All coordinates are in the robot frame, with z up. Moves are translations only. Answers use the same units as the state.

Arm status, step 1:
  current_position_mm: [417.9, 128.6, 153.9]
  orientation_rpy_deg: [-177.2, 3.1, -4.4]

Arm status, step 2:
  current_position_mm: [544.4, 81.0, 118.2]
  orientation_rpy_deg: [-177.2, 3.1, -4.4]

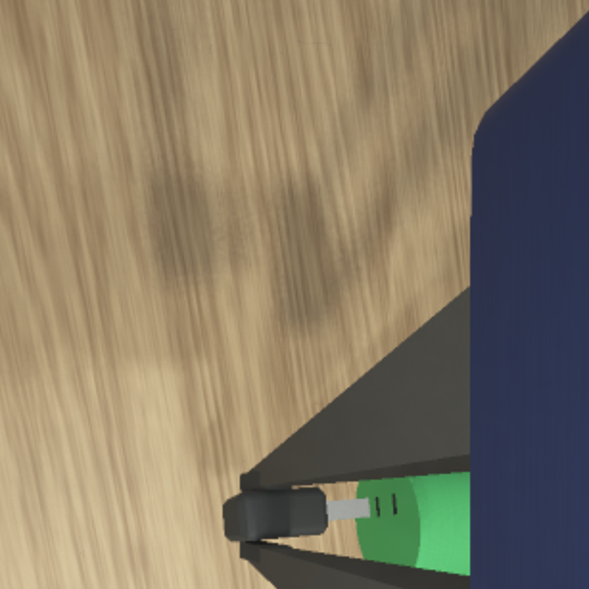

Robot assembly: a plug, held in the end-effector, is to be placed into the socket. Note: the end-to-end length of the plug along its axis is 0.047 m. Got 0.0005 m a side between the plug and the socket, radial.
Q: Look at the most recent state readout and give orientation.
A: [-177.2, 3.1, -4.4]

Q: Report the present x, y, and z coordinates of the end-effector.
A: [544.4, 81.0, 118.2]
